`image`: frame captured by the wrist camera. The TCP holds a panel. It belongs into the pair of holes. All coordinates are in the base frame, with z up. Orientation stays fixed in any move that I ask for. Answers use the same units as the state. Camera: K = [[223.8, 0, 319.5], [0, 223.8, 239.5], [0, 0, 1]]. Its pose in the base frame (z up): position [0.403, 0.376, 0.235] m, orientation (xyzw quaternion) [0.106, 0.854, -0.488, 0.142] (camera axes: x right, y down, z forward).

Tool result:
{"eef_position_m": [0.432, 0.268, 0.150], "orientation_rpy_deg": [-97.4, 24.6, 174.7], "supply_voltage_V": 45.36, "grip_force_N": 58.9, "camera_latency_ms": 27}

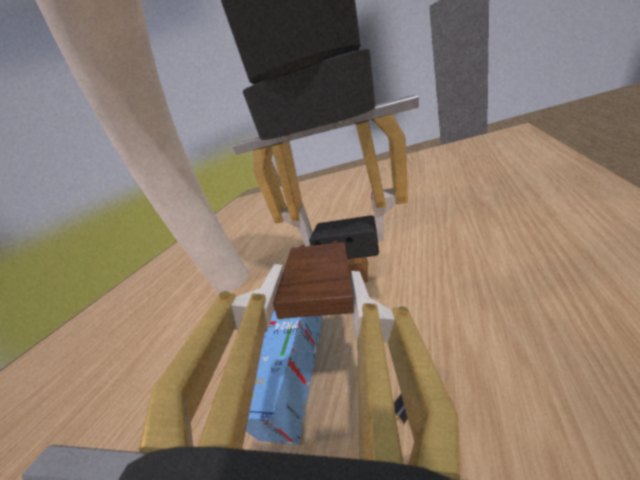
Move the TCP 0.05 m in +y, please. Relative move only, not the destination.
[0.000, 0.050, 0.000]
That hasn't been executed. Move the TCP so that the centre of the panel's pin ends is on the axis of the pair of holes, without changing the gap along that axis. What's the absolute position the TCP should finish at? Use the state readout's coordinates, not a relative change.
[0.422, 0.270, 0.147]
